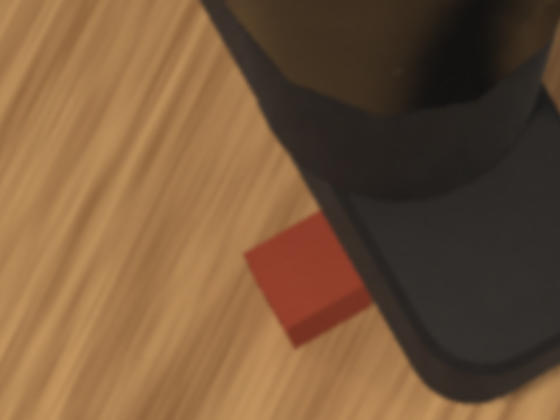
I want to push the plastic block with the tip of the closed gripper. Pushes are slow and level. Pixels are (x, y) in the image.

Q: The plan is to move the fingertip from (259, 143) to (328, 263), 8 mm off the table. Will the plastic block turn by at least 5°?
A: Yes.
